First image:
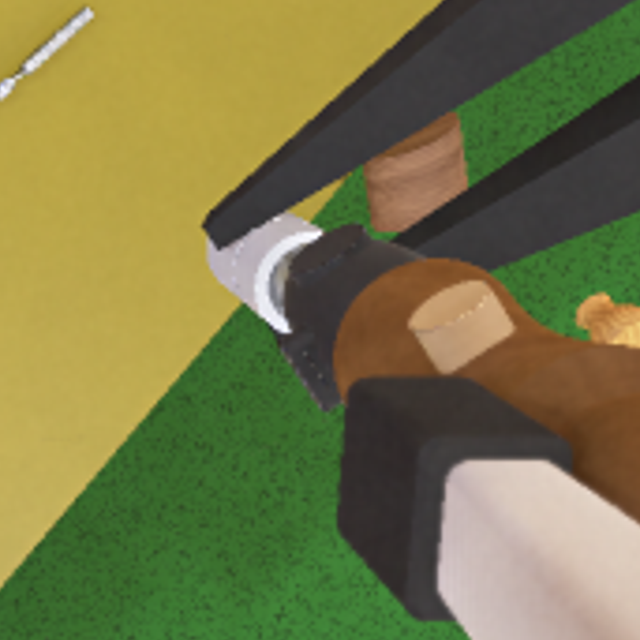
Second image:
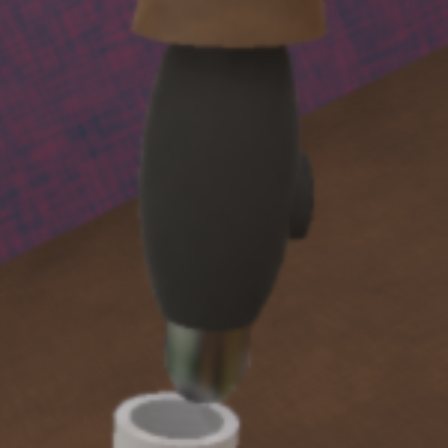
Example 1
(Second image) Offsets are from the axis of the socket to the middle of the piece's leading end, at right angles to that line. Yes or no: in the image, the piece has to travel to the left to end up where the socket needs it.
Yes

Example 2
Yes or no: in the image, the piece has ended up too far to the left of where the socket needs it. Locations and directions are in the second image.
No

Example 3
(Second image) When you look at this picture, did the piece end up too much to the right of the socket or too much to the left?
right
